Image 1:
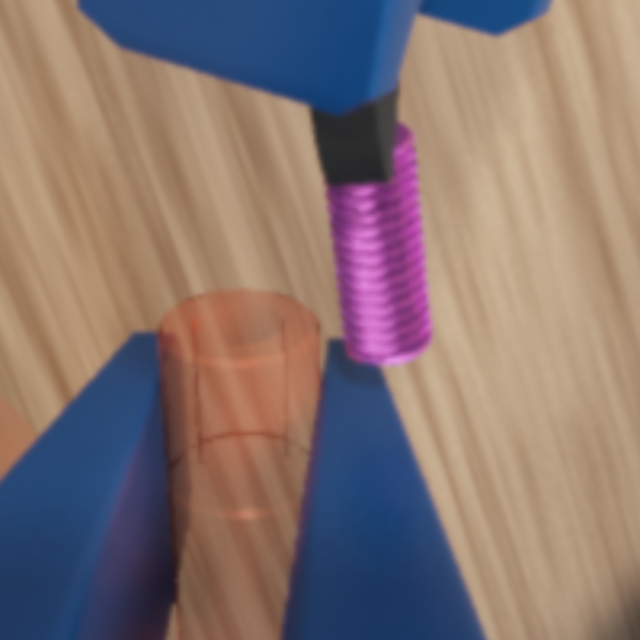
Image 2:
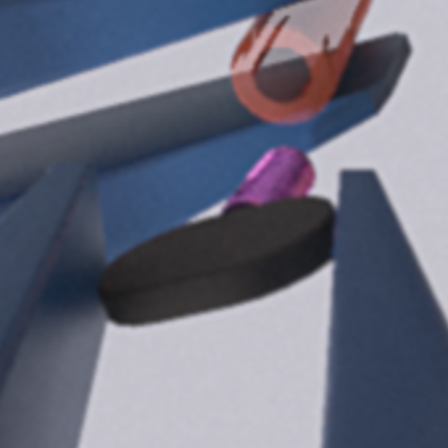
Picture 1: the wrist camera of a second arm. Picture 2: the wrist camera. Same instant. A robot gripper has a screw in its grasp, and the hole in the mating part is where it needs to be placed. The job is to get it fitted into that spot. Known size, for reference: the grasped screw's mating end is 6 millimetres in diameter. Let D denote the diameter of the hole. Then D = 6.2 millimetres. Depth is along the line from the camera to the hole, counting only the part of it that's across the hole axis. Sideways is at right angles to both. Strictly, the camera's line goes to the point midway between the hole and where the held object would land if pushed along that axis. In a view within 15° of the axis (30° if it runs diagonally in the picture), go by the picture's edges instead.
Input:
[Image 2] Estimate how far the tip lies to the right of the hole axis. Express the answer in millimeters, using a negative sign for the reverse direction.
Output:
5
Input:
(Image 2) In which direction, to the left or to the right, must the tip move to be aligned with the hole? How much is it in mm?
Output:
Left, 5 mm
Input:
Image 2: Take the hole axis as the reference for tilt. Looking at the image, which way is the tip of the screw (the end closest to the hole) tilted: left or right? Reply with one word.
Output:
right
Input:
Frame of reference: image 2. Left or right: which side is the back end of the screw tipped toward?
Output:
Left
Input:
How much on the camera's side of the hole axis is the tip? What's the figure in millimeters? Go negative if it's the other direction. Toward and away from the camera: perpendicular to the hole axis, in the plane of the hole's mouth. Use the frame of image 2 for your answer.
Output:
-9
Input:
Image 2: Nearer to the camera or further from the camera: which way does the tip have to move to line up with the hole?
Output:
Nearer
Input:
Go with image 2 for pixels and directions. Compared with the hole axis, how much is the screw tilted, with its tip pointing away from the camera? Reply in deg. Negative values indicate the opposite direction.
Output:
1
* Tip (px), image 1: (388, 342)
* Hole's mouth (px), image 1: (238, 322)
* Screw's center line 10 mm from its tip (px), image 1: (374, 208)
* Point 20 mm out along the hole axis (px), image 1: (227, 37)
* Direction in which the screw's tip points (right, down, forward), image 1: [0.07, 0.83, 0.56]
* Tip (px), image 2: (290, 172)
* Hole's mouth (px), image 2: (281, 75)
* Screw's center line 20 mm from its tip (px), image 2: (229, 246)
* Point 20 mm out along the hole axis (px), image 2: (238, 155)
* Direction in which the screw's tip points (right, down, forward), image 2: [0.24, -0.39, 0.89]
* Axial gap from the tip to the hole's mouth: 0 mm
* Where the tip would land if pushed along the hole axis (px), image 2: (291, 170)
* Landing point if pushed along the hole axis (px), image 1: (388, 349)
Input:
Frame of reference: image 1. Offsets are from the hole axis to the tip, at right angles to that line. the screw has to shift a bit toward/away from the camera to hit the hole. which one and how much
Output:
away, 4 mm
